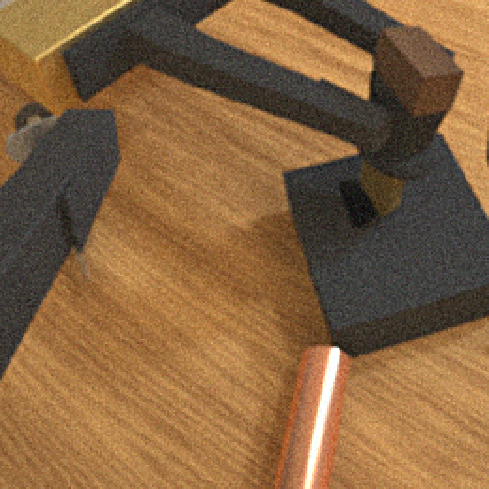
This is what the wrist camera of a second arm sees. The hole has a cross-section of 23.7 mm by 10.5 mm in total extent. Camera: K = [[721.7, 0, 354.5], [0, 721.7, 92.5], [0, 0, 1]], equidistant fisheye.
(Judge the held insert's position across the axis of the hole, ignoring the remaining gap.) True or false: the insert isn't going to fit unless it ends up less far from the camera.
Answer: False

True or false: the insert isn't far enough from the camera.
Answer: True

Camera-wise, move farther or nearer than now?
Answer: Farther

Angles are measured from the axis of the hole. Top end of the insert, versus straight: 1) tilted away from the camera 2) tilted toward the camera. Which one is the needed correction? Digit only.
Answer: 2

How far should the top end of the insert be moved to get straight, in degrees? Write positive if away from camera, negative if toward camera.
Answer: -6°

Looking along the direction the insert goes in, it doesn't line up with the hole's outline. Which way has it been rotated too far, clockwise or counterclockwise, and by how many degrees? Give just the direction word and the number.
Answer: counterclockwise 9

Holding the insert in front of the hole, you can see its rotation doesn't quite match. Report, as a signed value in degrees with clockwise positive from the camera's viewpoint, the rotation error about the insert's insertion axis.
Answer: -9 degrees

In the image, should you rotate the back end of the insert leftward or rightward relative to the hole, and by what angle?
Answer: Leftward, 14°

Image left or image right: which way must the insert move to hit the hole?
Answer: Image left

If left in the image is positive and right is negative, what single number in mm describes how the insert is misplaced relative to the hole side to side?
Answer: -7.6 mm
